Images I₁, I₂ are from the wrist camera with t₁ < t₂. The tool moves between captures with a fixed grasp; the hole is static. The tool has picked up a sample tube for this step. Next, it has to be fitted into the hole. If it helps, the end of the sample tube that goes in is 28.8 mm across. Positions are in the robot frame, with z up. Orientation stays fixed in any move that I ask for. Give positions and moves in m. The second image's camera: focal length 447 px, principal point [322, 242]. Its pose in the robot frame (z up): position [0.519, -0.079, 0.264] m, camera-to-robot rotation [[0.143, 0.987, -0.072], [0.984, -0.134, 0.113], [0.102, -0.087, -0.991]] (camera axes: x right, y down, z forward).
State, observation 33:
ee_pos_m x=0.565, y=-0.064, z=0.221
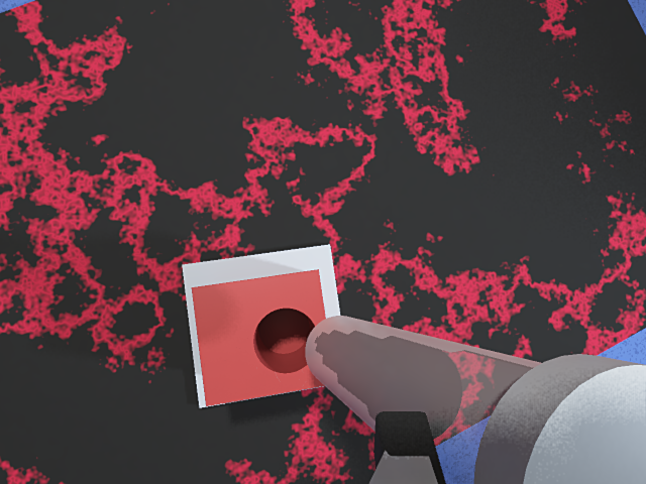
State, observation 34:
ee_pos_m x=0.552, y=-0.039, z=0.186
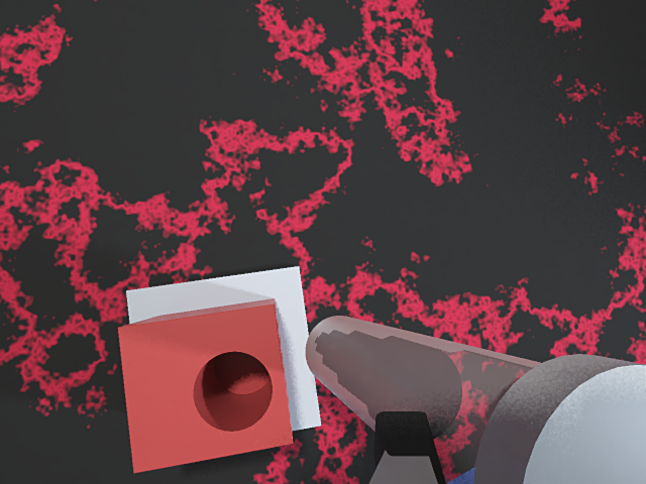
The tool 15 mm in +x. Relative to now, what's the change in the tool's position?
x=0.015, y=0.000, z=0.000
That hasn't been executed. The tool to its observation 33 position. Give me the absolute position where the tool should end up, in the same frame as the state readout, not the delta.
x=0.565, y=-0.064, z=0.221
